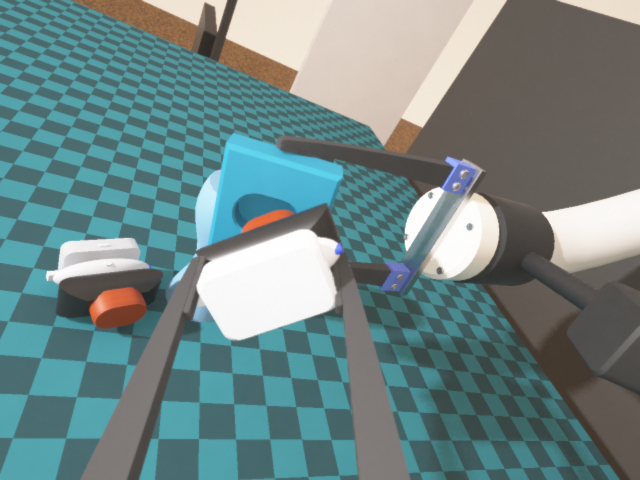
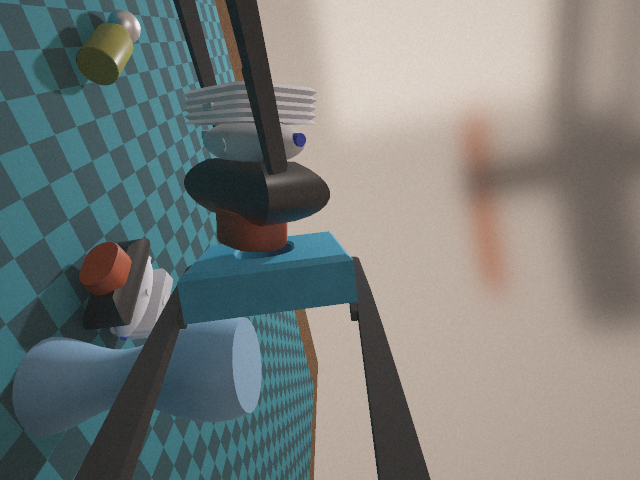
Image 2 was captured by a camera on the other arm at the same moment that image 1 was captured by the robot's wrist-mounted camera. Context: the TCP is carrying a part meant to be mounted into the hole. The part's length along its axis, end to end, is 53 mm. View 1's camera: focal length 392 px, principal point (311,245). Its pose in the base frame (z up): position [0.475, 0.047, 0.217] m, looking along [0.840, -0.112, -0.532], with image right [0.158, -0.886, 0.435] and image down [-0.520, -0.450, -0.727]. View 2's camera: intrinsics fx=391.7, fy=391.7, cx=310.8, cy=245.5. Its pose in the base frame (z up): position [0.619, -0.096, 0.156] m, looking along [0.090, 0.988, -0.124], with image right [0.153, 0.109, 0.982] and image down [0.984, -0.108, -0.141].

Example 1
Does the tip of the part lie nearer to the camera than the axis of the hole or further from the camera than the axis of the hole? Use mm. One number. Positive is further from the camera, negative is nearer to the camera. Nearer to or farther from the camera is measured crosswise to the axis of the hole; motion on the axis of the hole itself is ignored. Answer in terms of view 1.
+4
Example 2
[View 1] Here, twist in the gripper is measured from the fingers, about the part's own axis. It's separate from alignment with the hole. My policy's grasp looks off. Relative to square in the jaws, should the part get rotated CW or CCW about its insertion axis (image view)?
CW
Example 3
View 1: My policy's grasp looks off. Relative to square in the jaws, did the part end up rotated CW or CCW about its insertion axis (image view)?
CCW
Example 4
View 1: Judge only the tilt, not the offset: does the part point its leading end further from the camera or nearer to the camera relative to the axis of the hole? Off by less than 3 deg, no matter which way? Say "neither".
Further
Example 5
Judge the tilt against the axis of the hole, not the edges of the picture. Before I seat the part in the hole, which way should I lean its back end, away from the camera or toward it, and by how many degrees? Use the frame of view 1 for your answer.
Away from the camera, by 7 degrees.
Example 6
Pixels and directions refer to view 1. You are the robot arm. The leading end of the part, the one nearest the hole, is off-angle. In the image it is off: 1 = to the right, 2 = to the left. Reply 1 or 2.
2
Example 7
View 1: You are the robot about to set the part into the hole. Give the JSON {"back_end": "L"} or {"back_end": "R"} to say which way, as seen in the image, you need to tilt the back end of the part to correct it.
{"back_end": "L"}
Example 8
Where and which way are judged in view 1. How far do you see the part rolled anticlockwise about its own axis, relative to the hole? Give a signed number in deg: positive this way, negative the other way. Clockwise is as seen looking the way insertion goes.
+36
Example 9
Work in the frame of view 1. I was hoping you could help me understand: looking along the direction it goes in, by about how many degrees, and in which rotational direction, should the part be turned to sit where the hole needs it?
36° clockwise
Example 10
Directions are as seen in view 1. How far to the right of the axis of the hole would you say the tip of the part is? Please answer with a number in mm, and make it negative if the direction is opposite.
+5
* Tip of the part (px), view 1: (273,232)
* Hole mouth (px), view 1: (266,218)
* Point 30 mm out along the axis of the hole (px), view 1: (255,253)
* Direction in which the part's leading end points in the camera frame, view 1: [-0.06, -0.44, 0.89]
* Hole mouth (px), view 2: (264,248)
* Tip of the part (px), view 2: (251,242)
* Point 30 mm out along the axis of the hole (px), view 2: (253,169)
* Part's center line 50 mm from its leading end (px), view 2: (247,98)
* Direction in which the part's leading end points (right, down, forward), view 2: [-0.01, 0.96, 0.26]
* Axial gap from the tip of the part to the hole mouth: 4 mm
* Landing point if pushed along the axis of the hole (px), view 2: (253,252)
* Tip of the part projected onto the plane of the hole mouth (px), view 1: (274,228)
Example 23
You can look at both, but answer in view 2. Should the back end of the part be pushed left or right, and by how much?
Left, 6°
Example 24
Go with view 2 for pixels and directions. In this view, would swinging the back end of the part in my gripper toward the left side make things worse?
No
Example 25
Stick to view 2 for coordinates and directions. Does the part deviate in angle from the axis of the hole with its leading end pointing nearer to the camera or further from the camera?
Further
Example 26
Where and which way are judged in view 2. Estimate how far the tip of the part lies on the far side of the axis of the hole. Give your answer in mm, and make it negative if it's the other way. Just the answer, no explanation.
-4
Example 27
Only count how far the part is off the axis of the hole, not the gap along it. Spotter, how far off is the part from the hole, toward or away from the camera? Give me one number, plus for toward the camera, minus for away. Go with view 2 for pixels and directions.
+4 mm
